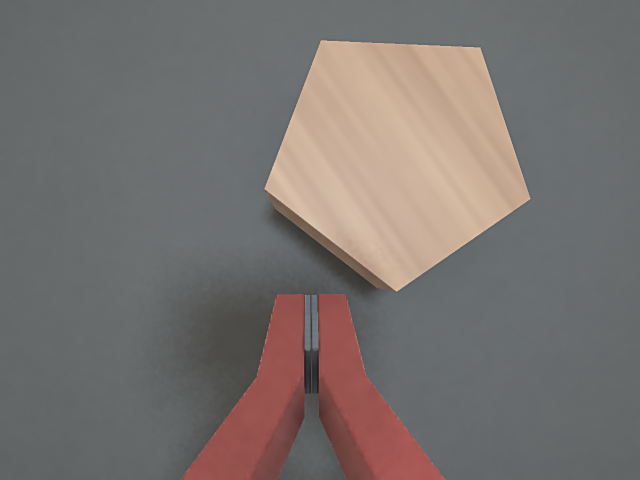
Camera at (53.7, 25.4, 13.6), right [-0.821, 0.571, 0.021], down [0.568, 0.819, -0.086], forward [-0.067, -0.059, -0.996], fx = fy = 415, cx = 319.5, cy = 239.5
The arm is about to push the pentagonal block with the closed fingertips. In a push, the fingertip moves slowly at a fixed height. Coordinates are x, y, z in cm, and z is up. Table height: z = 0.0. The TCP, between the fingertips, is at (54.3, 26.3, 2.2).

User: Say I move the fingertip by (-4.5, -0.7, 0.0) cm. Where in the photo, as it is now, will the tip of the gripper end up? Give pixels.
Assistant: (429, 199)

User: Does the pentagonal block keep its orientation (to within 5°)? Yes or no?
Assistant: No

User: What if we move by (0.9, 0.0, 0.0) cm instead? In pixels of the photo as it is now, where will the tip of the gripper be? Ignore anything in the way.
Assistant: (282, 335)

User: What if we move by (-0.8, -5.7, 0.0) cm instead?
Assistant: (219, 128)

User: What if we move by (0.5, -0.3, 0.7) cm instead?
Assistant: (287, 317)

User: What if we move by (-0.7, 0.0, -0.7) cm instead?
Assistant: (329, 299)

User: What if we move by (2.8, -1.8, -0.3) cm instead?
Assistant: (191, 319)

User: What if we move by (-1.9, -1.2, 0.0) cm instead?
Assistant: (344, 238)
